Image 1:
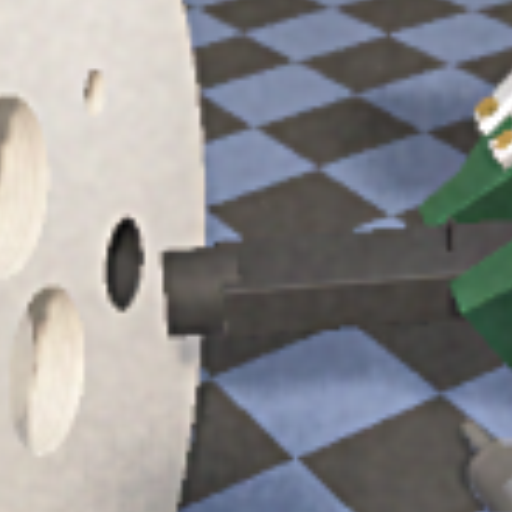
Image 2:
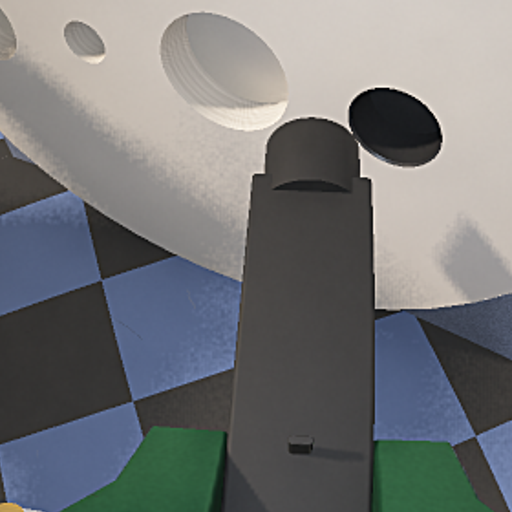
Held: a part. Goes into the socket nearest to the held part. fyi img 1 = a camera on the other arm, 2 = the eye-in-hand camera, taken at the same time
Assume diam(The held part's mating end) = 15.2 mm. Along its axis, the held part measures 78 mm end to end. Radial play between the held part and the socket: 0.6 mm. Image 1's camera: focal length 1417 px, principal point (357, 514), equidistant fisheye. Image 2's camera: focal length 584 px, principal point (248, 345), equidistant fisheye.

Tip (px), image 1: (164, 294)
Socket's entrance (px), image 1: (124, 264)
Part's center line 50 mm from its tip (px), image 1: (447, 271)
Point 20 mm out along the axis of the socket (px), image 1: (228, 270)
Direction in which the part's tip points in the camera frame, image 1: [-0.99, 0.10, -0.12]
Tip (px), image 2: (312, 147)
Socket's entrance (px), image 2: (394, 129)
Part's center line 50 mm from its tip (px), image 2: (299, 456)
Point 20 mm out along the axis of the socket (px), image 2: (351, 206)
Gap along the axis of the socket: 12 mm
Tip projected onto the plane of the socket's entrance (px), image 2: (339, 107)
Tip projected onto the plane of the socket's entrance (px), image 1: (102, 290)

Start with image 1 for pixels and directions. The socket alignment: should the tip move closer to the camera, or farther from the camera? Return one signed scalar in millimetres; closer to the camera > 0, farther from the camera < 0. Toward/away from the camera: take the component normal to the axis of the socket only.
-9

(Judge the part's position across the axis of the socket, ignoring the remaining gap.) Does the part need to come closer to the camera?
No.

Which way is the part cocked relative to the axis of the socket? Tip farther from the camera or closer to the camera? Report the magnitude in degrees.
Closer, 22 deg

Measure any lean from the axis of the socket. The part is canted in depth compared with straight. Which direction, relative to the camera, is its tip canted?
Toward the camera

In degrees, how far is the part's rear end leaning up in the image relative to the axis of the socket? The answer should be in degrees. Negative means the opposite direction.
9

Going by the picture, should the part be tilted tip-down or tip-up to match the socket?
tip-up
